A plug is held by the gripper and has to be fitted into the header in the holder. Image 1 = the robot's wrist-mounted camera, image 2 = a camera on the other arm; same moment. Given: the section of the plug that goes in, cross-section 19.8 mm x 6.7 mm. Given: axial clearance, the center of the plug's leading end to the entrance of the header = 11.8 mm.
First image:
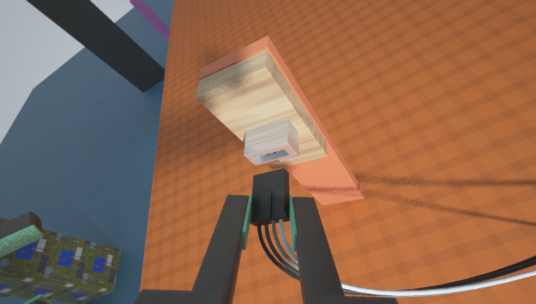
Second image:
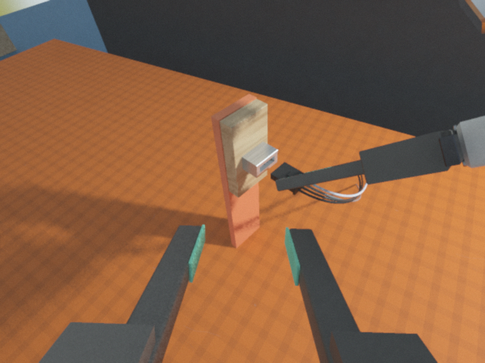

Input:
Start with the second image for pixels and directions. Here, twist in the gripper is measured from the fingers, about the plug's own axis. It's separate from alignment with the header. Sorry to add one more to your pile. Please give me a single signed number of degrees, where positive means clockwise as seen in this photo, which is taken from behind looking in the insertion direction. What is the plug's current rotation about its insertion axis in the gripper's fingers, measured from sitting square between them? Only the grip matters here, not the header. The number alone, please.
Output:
-29.3

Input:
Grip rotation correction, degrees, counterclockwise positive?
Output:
-29.3°
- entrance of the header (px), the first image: (271, 156)
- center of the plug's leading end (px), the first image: (270, 174)
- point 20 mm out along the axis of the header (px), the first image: (270, 187)
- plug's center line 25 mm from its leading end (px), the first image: (269, 217)
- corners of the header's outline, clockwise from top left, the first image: (253, 157), (284, 149), (289, 155), (259, 162)
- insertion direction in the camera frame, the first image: [0.03, -0.84, 0.54]
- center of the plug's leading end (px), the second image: (277, 170)
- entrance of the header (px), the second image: (267, 164)
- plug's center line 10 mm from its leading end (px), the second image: (286, 175)
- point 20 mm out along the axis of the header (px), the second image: (284, 174)
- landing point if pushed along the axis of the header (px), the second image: (267, 163)
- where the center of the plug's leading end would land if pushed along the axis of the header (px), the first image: (271, 156)
